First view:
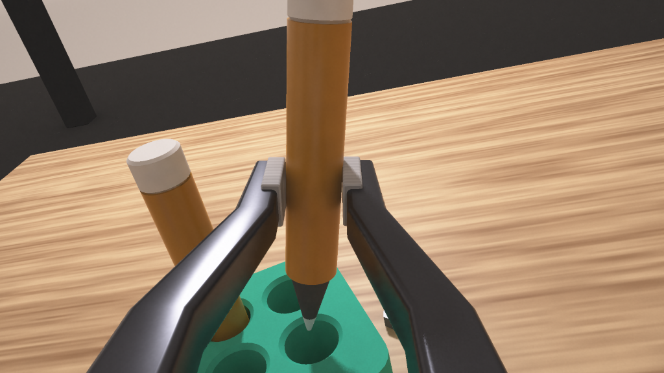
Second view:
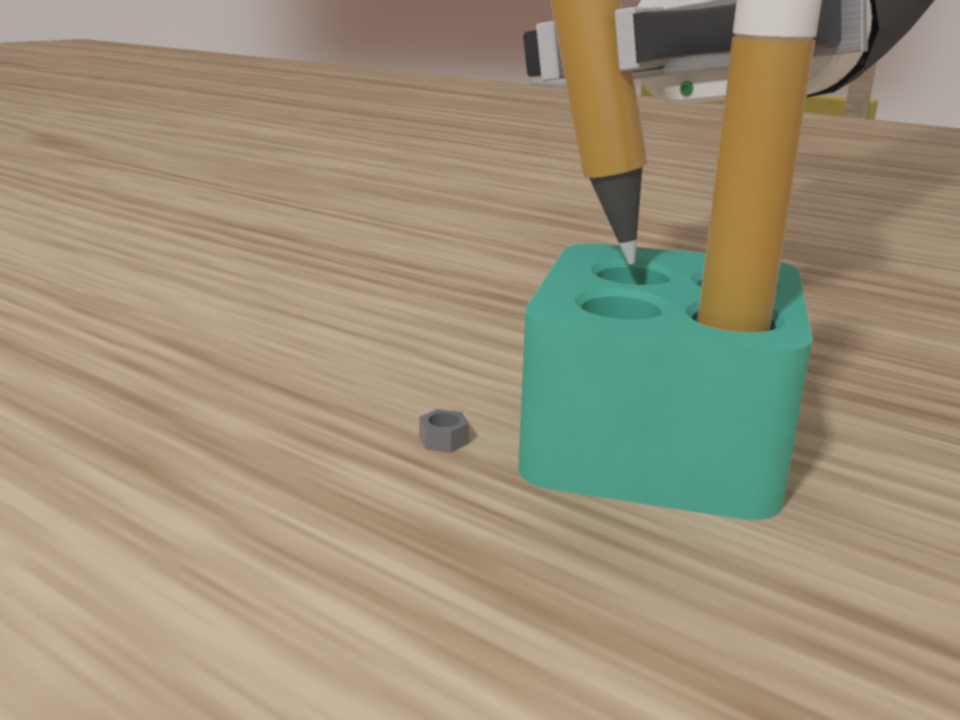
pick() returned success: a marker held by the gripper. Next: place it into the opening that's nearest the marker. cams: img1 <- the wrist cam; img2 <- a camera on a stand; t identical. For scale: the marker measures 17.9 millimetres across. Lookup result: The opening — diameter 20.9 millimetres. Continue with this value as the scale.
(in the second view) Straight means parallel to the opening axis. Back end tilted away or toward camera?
away

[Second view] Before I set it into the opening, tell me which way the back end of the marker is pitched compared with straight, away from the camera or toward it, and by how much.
Away from the camera by 1.9°

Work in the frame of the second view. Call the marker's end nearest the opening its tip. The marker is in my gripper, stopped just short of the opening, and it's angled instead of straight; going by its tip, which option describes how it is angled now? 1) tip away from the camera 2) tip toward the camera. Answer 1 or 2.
2

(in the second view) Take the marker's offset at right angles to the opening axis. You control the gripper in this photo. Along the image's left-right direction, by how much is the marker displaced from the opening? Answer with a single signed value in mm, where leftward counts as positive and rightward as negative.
+0.7 mm

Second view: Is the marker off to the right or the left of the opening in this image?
The left

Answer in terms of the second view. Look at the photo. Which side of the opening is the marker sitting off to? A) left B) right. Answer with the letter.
A

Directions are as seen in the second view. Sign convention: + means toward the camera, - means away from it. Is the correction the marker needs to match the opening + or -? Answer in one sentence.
The correction is -.

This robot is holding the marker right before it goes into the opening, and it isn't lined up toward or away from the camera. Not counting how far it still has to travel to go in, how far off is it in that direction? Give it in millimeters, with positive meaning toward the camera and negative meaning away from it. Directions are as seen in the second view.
+1.5 mm

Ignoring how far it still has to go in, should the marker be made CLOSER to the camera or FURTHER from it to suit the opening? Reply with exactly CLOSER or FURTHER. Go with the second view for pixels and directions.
FURTHER

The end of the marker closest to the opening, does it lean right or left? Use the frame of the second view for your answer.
It leans right.

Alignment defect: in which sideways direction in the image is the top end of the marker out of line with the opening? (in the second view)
Left
